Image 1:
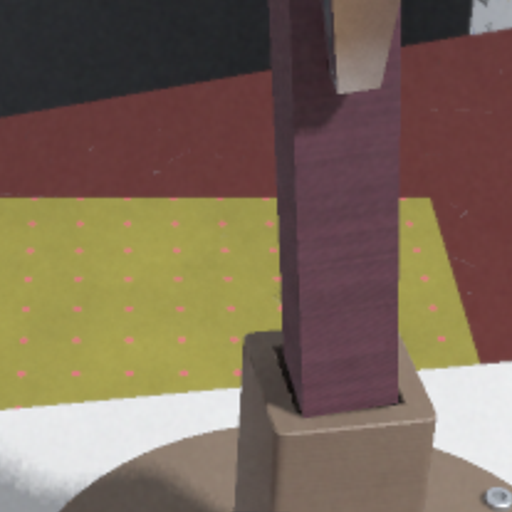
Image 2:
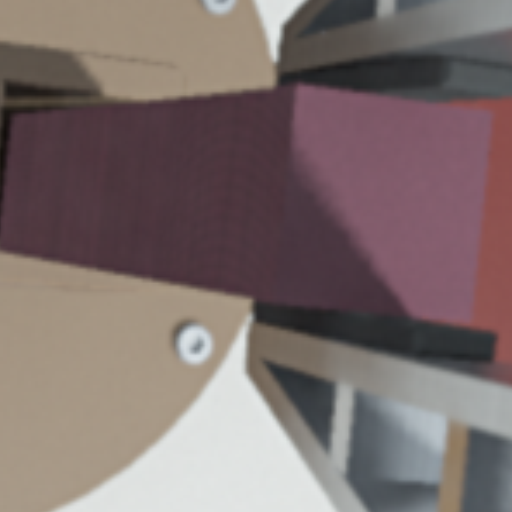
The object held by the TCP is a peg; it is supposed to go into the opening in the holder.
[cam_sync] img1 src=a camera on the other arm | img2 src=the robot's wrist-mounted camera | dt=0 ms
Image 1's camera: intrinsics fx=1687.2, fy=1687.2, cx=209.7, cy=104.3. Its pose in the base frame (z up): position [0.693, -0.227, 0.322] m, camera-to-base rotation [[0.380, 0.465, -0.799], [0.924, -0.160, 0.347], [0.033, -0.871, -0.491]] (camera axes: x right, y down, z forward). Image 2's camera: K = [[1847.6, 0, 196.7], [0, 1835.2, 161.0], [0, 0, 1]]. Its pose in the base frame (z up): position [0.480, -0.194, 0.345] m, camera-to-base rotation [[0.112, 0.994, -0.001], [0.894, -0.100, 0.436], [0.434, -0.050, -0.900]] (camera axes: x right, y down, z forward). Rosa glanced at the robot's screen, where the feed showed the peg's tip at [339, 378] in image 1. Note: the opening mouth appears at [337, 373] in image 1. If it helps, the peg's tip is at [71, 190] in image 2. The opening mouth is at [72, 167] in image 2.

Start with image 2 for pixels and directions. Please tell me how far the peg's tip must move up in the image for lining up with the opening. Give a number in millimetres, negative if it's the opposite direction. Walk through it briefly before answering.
Tip at [71, 190], opening at [72, 167]
Gap along the axis ≈ 1.5 mm
Pushed straight in, it lands at [66, 191]
Its miss has a component of 22.8 px down in the image
Scale that way ≈ 7.93 px/mm
Offset = 22.8 / 7.93 = 2.9 mm
Final answer: 2.9
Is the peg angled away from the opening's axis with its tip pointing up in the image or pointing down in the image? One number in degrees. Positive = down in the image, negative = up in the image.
-2
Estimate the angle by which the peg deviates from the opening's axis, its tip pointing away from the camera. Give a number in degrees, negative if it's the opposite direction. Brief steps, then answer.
Tip at [71, 190]
50 mm back along its center line: [208, 197]
If it were straight, that would be at [256, 173]
The difference has a component of 49.6 px closer to the camera
At about 8.96 px/mm, that's 49.6 / 8.96 = 5.5 mm
Its tail end leans asin(5.5 / 50) = 6° that way, so its tip points farther from the camera
Final answer: 6
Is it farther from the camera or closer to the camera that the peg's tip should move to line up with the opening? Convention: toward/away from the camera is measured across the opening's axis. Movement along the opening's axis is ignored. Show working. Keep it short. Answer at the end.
Image 2: tip at [71, 190], opening at [72, 167]
Image 1: tip at [339, 378], opening at [337, 373]
Let g be the gap along the axis, d the offset away from image 2's camera, and s the offset downward in image 2
s ≈ 2.9 mm
In image 2 it looks -0.5 mm out along the axis: 0.37 g + 0.93 d - 0.02 s = -0.5
In image 1 it looks -0.7 mm out along the axis: 0.79 g + 0.3 d - 0.54 s = -0.7
Solving: g = 1.5 mm, d = -1.1 mm
Final answer: Farther
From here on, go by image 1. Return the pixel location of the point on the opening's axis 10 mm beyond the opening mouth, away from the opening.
[341, 329]
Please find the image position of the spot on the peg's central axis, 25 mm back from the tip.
[337, 270]
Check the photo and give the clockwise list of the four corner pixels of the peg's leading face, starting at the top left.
[283, 354], [373, 339], [397, 402], [303, 418]
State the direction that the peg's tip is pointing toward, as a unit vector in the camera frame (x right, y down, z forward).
[0.06, 0.83, 0.55]
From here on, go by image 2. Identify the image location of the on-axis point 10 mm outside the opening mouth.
[103, 163]
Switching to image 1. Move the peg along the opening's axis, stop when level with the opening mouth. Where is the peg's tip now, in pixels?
[338, 384]
